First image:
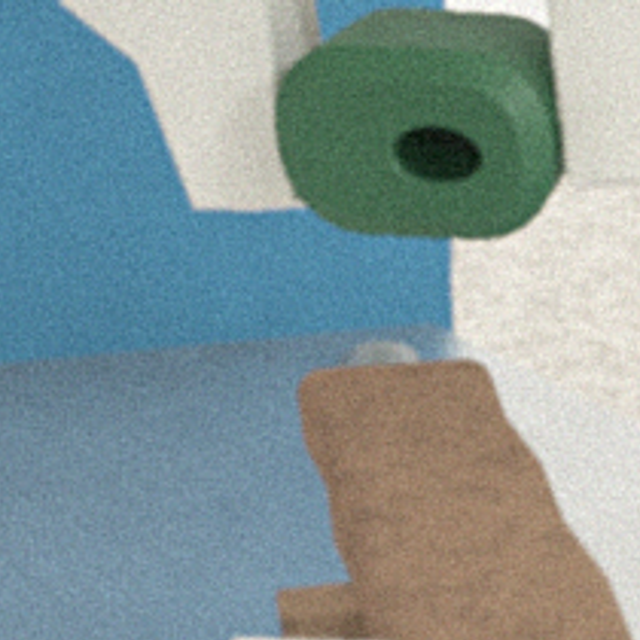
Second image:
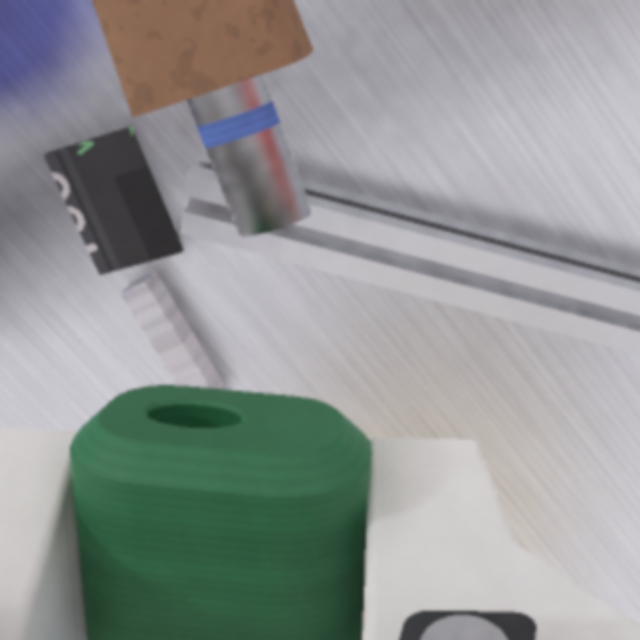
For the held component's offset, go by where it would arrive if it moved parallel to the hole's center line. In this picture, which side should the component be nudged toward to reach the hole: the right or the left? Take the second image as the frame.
It should be nudged toward the left.
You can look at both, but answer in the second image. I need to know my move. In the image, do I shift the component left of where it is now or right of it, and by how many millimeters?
Left of it, 5.1 mm
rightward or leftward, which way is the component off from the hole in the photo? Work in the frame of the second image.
rightward
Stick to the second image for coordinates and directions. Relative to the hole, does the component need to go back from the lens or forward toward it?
Forward toward the lens, 9.9 mm.
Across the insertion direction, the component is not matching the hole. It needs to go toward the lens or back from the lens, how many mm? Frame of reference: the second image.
Toward the lens, 9.9 mm.
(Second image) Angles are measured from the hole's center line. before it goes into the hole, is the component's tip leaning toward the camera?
yes
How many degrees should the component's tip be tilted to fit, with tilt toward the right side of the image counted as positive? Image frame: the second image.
-21°
